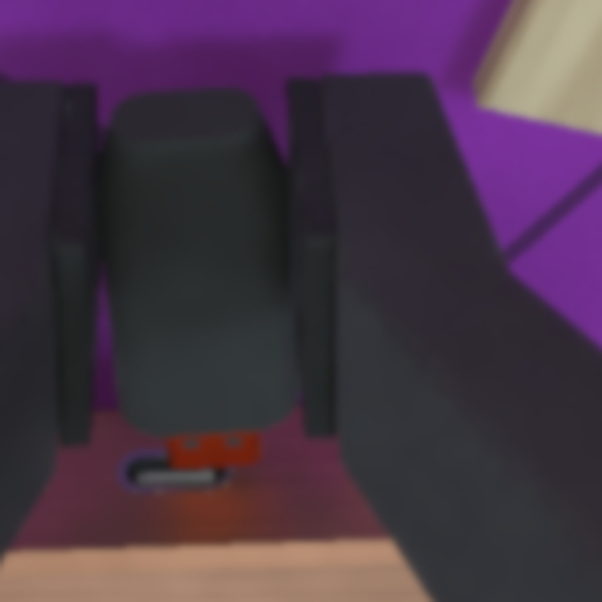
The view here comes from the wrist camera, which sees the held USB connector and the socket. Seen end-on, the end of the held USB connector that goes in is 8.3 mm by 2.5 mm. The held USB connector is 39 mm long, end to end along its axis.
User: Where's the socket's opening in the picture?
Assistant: x=175, y=470

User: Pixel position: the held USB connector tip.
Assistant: x=214, y=457

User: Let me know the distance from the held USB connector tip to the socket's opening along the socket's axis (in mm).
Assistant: 1.6

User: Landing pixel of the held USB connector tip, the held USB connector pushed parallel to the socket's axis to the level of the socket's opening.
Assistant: x=214, y=469

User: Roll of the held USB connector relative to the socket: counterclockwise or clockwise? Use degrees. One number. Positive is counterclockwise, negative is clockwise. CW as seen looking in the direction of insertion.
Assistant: 1

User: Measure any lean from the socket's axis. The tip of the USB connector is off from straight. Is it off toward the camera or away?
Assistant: toward

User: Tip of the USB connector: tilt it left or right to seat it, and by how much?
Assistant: Left by 2°

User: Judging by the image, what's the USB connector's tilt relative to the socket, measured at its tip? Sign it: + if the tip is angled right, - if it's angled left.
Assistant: 2°

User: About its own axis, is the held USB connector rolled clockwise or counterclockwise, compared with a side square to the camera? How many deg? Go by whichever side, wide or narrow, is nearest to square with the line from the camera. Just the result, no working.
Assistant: 3 deg clockwise
